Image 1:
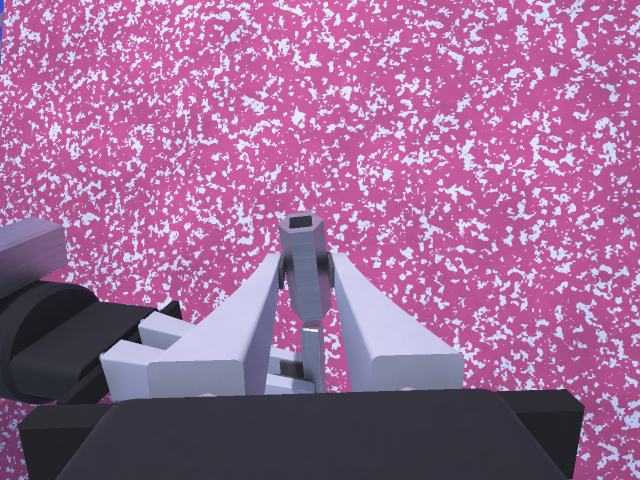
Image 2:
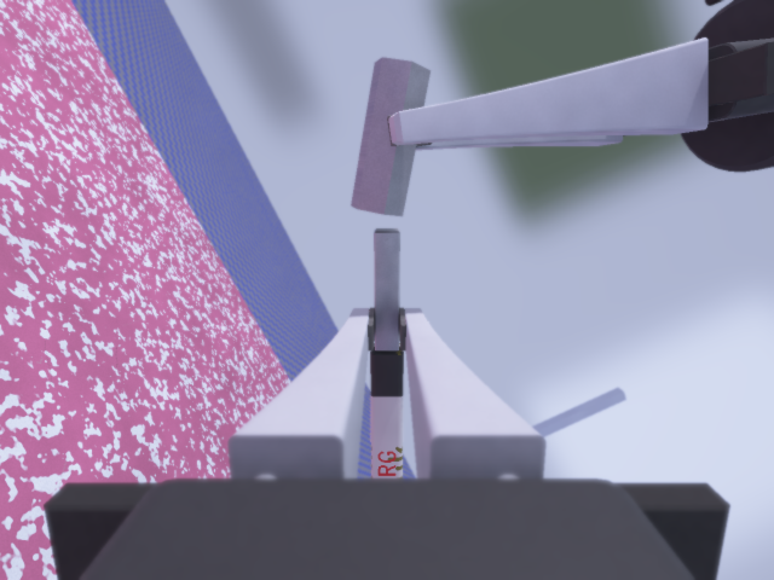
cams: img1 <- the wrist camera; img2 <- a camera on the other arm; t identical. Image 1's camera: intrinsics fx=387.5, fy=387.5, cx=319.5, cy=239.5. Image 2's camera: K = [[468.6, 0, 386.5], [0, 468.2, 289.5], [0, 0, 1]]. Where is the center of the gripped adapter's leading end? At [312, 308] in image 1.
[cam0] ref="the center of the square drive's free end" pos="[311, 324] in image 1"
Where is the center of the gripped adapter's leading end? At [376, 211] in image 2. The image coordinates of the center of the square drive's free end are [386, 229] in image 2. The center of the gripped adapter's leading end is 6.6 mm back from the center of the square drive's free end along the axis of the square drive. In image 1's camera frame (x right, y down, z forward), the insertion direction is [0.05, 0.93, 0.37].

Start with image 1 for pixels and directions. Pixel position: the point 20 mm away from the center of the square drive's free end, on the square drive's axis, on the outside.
[309, 288]
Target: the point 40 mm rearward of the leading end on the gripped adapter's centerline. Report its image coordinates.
[303, 241]
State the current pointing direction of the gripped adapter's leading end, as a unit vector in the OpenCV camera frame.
[0.09, 0.84, 0.53]
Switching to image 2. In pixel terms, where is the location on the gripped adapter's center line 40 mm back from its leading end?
[397, 96]
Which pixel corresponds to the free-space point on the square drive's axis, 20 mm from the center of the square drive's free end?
[386, 173]
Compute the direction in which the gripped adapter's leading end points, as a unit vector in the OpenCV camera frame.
[-0.18, 0.96, 0.23]
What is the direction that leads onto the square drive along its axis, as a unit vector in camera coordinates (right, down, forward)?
[0.00, 0.97, 0.23]
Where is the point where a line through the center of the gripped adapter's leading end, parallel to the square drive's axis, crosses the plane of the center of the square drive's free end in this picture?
[376, 229]
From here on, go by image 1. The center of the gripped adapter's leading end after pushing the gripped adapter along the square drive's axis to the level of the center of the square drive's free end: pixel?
[312, 319]
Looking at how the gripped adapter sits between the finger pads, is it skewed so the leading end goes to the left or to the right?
right
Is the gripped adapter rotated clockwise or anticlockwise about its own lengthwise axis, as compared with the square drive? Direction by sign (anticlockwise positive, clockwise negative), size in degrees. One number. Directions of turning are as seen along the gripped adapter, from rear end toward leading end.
+17
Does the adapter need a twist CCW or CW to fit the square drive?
It needs a 17° twist CW.
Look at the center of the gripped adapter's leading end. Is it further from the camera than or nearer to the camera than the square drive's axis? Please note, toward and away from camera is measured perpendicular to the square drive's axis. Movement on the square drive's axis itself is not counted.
further
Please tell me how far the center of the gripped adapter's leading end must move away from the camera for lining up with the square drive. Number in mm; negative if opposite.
-3.8
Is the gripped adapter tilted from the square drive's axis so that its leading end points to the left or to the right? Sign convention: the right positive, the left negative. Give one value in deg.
+3
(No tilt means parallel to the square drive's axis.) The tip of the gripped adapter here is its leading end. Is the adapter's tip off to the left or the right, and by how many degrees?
The right, 3°
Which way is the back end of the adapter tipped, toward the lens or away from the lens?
Toward the lens
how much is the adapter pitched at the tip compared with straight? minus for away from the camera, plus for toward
-10°
